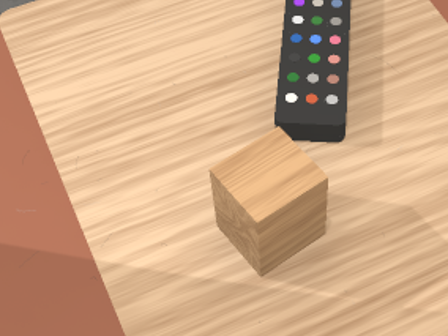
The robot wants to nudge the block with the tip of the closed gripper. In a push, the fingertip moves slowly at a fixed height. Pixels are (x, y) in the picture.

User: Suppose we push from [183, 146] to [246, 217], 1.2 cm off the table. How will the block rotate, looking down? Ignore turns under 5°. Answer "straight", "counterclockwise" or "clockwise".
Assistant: counterclockwise
